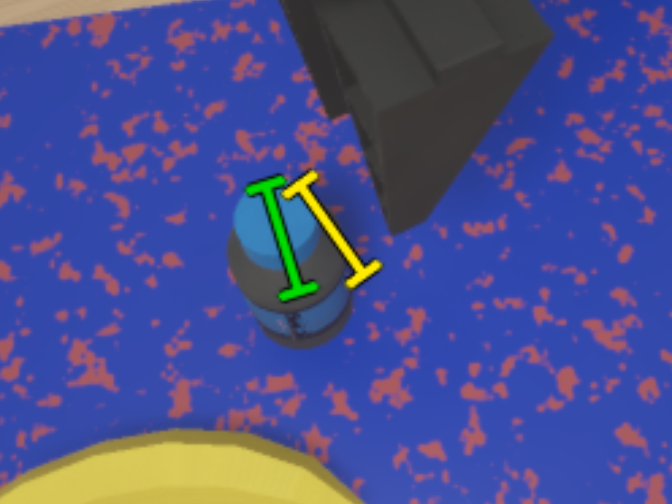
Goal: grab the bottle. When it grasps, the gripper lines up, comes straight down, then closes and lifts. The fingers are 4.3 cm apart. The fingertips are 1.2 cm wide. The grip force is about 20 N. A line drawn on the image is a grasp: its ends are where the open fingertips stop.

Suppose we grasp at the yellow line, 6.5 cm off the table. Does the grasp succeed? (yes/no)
no
